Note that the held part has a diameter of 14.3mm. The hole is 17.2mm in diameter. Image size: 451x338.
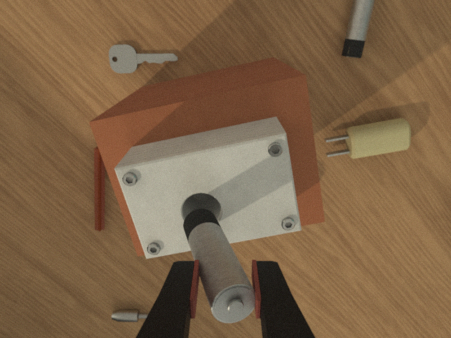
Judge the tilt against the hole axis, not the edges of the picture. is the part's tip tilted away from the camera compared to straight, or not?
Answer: yes
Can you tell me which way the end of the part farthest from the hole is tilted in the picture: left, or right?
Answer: Right
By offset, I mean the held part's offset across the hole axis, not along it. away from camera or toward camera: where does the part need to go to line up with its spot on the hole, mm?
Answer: toward camera, 2.9 mm
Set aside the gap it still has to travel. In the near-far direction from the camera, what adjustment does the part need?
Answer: Move it nearer the camera.
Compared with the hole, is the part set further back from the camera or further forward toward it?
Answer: Further back
